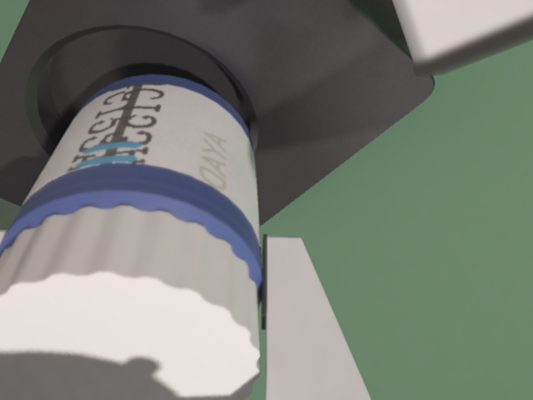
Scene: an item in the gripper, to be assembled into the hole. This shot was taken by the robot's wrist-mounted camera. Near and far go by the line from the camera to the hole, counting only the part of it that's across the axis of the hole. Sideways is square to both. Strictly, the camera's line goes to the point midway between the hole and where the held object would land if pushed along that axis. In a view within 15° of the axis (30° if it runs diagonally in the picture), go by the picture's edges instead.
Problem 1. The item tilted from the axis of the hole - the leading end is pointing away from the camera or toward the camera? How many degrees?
Away, 10°
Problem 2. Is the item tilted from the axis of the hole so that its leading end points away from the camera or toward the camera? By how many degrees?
Away, 10°
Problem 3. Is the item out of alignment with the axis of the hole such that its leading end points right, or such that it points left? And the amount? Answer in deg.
0°
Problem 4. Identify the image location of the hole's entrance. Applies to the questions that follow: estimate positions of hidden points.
(144, 130)
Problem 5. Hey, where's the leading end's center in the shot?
(165, 154)
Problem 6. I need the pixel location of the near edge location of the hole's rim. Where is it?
(167, 41)
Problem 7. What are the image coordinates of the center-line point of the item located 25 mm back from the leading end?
(149, 223)
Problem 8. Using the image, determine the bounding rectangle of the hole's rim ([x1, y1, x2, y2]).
[33, 33, 250, 200]
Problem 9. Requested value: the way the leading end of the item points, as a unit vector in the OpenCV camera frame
[-0.05, -0.57, 0.82]
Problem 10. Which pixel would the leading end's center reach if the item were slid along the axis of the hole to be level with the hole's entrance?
(169, 137)
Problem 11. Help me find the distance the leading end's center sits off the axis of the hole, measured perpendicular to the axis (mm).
6.2 mm
